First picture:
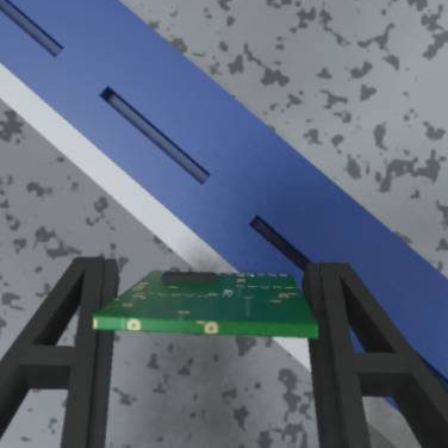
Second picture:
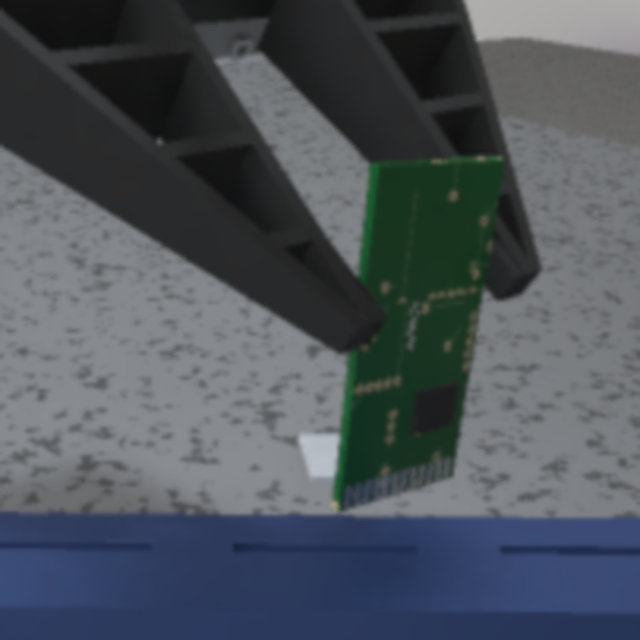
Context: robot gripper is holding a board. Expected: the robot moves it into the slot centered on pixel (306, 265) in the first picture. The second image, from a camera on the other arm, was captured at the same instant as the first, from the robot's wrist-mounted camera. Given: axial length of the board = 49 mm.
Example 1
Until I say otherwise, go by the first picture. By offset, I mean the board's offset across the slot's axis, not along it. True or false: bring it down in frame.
False
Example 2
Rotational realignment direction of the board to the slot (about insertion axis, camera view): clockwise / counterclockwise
clockwise
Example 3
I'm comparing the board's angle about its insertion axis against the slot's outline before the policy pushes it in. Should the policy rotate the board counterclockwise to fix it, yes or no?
No.
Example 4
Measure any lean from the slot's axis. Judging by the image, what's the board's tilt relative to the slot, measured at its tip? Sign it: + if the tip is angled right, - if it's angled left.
6°
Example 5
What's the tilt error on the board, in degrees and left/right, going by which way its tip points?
6° right
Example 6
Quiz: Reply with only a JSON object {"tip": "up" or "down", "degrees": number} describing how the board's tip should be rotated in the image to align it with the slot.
{"tip": "down", "degrees": 2}
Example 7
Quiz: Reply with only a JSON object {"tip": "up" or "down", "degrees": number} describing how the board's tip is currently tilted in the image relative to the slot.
{"tip": "up", "degrees": 2}
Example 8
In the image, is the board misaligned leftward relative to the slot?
Yes
